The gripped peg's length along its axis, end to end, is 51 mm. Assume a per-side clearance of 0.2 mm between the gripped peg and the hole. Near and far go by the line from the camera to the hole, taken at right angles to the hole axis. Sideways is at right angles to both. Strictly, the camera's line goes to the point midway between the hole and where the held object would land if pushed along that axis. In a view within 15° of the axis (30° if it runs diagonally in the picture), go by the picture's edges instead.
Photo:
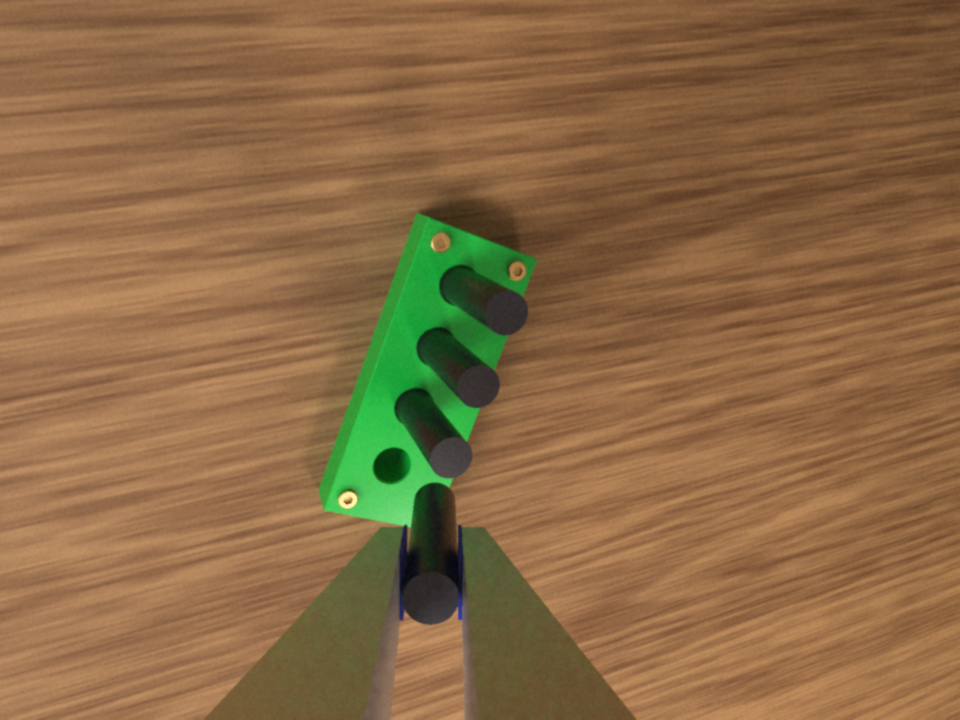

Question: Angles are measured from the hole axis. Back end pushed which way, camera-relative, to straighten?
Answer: Away from the camera.

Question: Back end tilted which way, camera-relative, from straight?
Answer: Toward the camera.

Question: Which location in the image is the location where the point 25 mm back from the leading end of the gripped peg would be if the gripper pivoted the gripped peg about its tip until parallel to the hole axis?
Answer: (463, 550)

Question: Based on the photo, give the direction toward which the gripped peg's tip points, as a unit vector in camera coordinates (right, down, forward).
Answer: [-0.05, -0.17, 0.98]

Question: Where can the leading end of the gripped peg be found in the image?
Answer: (434, 502)

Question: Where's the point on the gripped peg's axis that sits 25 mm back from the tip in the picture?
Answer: (433, 541)

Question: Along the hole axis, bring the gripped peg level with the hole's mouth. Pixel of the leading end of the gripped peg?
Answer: (408, 457)

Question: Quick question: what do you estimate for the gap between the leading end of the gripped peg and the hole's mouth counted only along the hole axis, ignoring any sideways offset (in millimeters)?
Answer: 30.5

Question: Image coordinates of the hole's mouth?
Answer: (392, 465)
